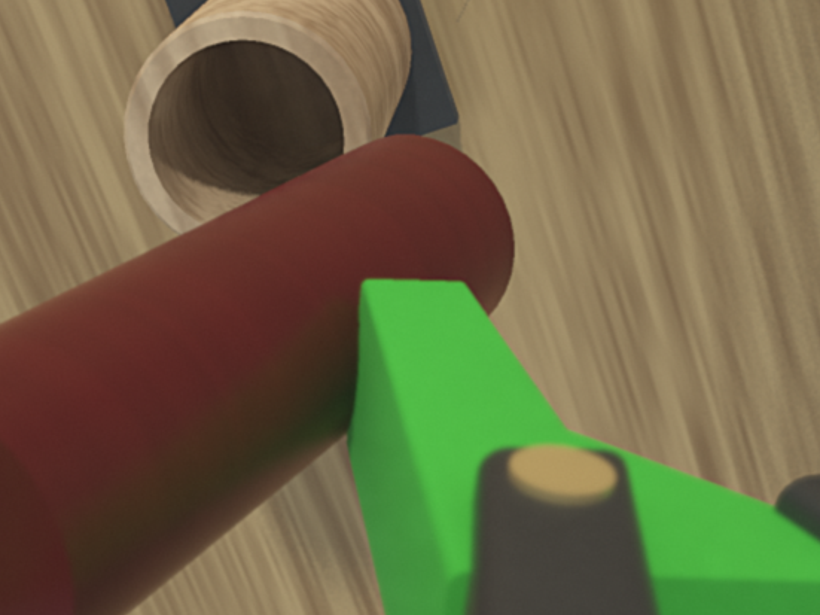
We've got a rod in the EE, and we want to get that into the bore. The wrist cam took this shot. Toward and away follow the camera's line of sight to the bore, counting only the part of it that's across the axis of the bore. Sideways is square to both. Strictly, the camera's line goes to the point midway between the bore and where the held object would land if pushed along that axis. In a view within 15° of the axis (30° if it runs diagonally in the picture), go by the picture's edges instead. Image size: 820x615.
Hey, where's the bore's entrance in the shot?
(244, 140)

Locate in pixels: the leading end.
(410, 242)

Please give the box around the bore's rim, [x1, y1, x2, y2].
[147, 39, 344, 235]

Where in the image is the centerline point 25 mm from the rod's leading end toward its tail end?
(263, 336)

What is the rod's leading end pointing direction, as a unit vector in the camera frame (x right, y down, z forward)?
[0.53, -0.35, 0.77]

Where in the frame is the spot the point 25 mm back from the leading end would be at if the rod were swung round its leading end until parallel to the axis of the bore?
(373, 364)

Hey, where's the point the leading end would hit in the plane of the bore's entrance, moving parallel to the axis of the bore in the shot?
(425, 190)
